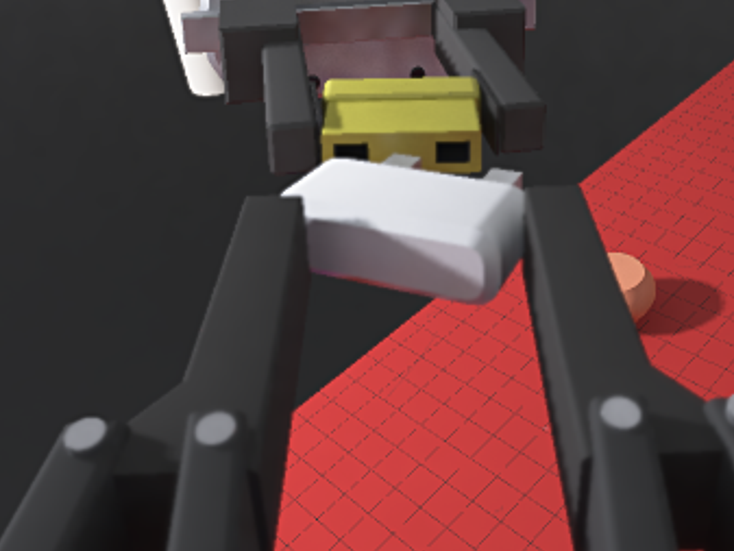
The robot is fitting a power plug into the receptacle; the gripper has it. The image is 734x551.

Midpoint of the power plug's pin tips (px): (457, 171)
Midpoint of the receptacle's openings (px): (402, 153)
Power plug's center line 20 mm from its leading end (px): (418, 208)
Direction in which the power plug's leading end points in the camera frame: [0.38, -0.26, 0.89]
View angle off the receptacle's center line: 27°
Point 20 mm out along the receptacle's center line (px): (402, 199)
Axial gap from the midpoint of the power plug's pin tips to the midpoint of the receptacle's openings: 10 mm
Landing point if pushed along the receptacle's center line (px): (454, 150)
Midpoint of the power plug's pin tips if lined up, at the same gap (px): (402, 174)
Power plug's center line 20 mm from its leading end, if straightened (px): (463, 221)

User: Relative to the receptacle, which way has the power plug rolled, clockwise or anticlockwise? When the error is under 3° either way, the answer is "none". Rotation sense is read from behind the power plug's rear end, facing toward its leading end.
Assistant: none

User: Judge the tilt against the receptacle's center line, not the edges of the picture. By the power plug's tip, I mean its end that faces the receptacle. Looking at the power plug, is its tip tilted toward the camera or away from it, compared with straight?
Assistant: away

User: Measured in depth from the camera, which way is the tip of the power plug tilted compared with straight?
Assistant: Away from the camera

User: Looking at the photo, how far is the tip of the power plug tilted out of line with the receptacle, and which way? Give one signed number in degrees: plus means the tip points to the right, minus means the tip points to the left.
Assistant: 24°

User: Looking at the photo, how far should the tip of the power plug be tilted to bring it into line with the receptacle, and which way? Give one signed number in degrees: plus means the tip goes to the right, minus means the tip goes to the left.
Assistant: -24°

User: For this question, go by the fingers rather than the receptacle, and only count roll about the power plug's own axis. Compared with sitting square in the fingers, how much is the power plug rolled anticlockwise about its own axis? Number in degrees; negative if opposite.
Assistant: -1

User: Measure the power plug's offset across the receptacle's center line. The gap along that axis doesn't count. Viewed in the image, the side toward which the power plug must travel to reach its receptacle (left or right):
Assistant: Left

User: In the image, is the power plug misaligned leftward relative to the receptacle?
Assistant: No
